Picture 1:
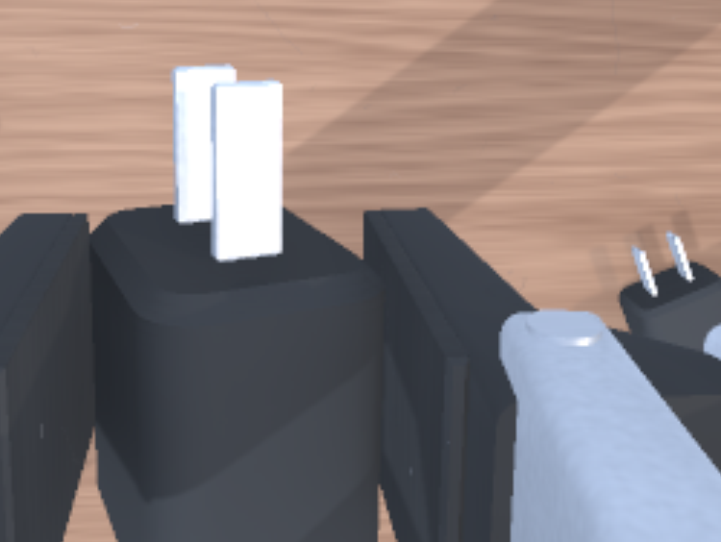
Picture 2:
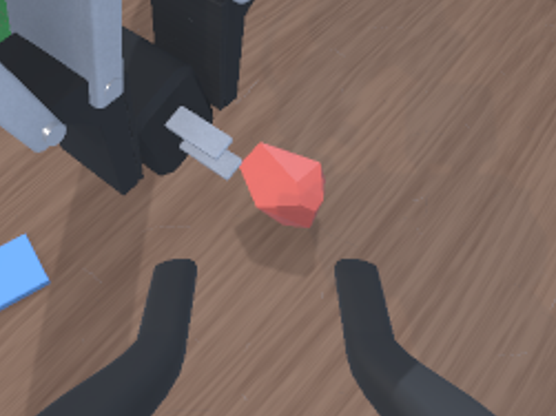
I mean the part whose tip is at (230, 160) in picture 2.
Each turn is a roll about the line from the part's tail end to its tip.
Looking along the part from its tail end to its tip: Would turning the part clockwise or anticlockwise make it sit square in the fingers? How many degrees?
19.1 degrees anticlockwise
